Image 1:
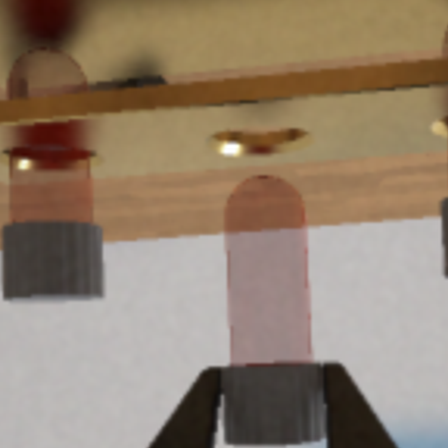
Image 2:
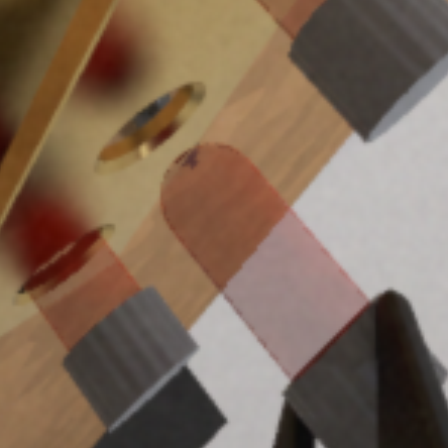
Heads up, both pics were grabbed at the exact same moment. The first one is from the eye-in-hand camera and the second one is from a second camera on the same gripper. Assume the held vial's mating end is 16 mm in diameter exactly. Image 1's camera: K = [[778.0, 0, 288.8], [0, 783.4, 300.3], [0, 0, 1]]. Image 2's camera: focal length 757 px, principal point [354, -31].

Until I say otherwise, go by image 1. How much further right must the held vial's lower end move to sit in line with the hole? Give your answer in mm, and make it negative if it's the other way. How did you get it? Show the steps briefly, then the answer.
Tip at [263, 176], hole at [260, 141]
Gap along the axis ≈ 6.8 mm
Pushed straight in, it lands at [262, 142]
Its miss has a component of 1.4 px right
Scale that way ≈ 5.06 px/mm
Offset = 1.4 / 5.06 = 0.3 mm
Answer: -0.3
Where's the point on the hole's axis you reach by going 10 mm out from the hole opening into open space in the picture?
[262, 192]
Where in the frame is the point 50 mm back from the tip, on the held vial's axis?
[274, 432]
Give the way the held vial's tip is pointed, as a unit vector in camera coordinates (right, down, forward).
[-0.05, -1.00, 0.05]
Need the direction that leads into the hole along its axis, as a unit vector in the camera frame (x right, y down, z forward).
[-0.04, -1.00, 0.05]
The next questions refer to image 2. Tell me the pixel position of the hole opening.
[152, 128]
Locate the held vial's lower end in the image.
[180, 157]
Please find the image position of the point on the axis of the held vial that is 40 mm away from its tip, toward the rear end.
[346, 358]
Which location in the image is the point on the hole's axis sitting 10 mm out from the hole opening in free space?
[190, 174]
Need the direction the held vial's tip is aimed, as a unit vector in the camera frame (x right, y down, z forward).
[-0.68, -0.68, 0.27]
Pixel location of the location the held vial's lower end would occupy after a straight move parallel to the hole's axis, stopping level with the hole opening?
[155, 126]
